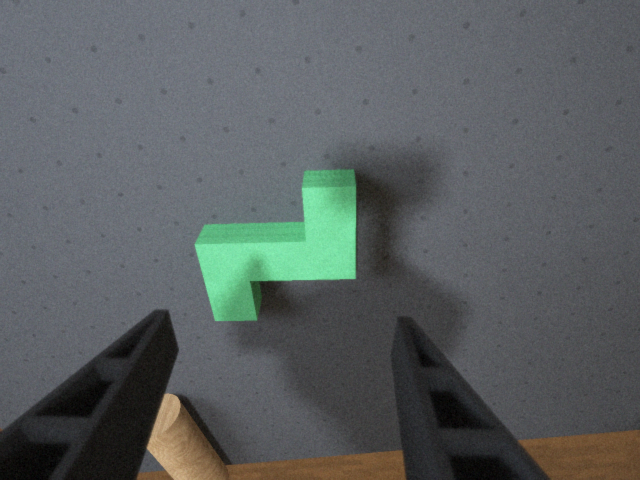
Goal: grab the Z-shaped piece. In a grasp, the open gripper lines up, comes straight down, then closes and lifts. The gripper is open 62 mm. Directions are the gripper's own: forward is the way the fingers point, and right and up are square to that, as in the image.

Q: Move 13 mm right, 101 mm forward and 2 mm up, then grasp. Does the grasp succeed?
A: Yes.

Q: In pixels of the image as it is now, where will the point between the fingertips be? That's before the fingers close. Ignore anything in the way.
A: [330, 177]

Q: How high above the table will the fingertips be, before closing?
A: 13 mm
